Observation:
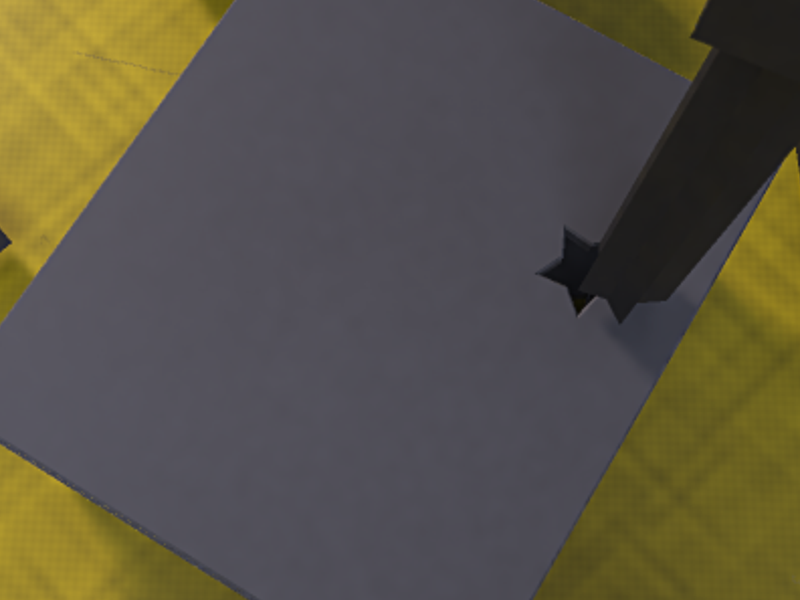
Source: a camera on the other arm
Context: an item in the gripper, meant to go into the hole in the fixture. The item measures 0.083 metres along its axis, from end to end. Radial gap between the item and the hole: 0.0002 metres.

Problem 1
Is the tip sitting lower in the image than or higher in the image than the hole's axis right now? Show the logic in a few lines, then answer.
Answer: Tip at (623, 282), hole at (587, 269)
Gap along the axis ≈ 2.4 mm
Pushed straight in, it lands at (618, 289)
Its miss has a component of 19.2 px toward the bottom of the picture
Scale that way ≈ 6.93 px/mm
Offset = 19.2 / 6.93 = 2.8 mm
So: lower

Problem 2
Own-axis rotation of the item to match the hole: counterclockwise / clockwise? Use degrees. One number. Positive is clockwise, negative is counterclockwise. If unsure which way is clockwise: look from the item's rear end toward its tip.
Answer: 6
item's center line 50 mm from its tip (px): (776, 60)
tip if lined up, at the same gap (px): (591, 262)
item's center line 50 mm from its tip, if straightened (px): (779, 61)
